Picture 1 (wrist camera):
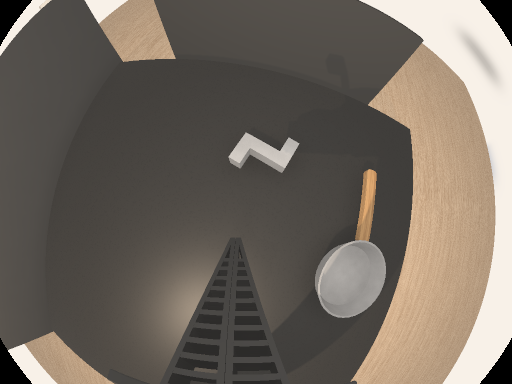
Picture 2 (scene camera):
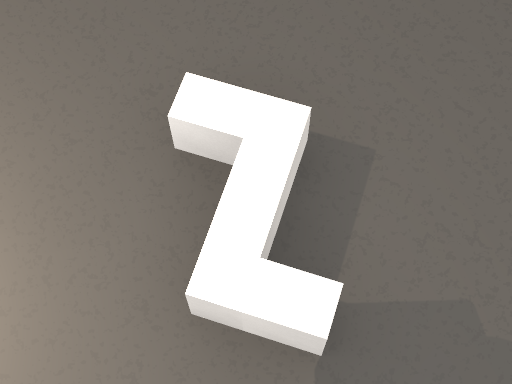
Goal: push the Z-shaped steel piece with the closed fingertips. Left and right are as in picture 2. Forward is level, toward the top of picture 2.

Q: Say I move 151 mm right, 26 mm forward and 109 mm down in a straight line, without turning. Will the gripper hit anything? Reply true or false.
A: false
